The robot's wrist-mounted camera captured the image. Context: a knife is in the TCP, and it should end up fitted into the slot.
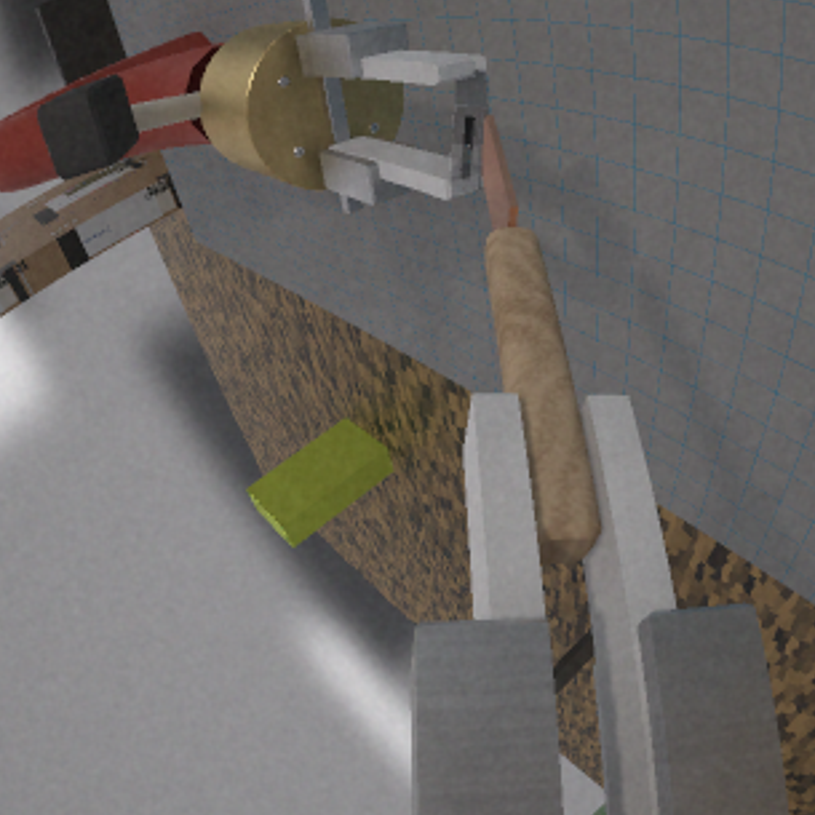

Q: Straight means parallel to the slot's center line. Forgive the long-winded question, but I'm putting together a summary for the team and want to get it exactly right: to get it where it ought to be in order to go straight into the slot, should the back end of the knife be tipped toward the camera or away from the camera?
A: Toward
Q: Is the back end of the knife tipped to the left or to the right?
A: right
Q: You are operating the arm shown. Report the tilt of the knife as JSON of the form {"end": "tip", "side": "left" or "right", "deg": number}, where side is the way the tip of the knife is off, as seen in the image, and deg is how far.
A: {"end": "tip", "side": "left", "deg": 5.5}
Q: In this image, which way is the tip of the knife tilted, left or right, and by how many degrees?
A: Left, 5.5 degrees
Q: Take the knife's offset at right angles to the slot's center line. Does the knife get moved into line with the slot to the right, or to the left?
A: left
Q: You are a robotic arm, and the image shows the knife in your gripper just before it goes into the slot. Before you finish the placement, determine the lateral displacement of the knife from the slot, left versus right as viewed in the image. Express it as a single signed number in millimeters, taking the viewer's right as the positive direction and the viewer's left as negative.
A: +5.5 mm
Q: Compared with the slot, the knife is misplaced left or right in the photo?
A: Right
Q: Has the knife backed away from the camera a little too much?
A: No
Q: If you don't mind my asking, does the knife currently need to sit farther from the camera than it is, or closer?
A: farther
